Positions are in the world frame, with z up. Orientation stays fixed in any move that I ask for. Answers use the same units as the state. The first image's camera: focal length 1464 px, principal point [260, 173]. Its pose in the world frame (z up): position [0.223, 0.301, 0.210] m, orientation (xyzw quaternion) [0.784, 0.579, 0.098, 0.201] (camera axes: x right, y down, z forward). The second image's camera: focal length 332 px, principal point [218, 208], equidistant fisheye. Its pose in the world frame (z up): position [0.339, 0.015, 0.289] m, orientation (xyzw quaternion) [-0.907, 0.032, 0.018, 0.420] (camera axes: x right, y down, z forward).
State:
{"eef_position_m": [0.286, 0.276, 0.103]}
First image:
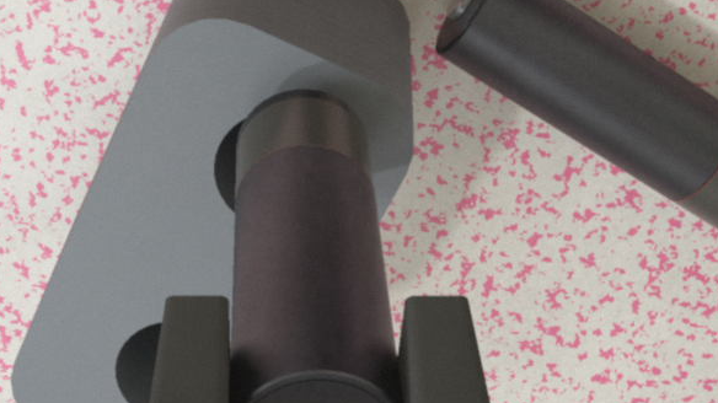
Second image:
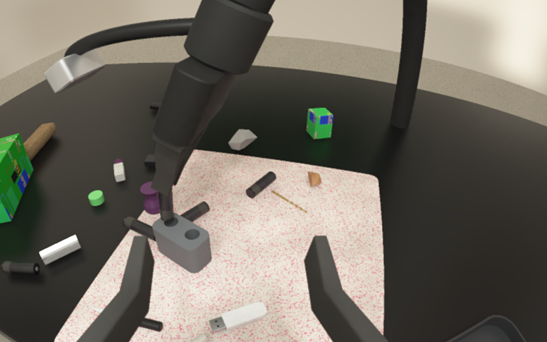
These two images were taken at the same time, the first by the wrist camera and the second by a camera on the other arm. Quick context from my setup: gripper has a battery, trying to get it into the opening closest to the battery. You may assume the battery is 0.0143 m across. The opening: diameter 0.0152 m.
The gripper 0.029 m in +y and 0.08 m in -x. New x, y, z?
[0.206, 0.305, 0.103]
